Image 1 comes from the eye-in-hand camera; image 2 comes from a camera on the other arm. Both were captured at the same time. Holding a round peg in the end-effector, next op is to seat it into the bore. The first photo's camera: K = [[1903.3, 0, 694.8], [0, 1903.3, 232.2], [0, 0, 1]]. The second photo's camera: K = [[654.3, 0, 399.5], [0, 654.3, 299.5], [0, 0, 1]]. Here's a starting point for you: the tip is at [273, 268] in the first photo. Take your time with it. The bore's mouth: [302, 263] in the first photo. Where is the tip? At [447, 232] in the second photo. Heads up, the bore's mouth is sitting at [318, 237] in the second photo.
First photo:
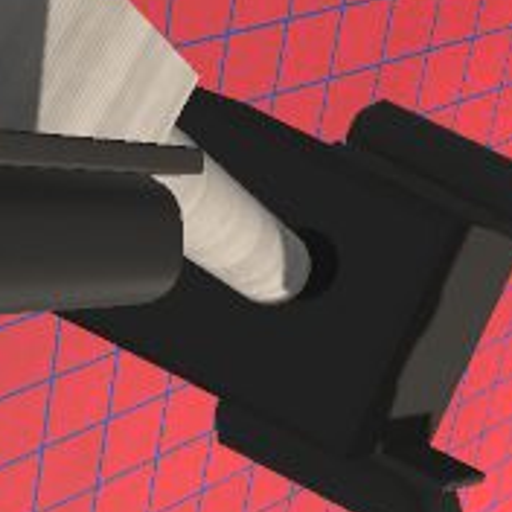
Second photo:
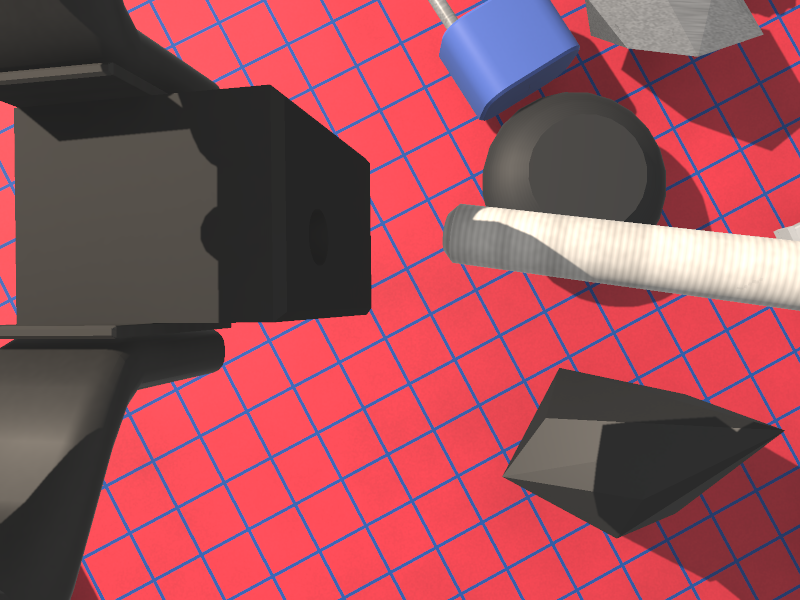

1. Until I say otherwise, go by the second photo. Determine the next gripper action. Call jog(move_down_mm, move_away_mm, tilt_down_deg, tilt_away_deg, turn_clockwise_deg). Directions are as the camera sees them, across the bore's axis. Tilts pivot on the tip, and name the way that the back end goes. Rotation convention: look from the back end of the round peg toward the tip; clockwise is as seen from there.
jog(0.0, 2.7, -9, 5, 0)
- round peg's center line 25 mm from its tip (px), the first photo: [191, 203]
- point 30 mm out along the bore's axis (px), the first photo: [153, 243]
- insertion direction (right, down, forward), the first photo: [0.12, 0.06, 0.99]
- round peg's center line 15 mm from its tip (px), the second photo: [610, 252]
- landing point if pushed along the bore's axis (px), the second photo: [309, 237]
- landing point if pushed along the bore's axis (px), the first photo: [332, 275]
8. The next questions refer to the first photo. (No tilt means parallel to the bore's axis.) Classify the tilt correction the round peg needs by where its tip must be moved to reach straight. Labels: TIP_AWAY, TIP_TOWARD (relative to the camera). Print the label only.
TIP_TOWARD
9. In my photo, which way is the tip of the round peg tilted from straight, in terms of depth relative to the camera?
Away from the camera
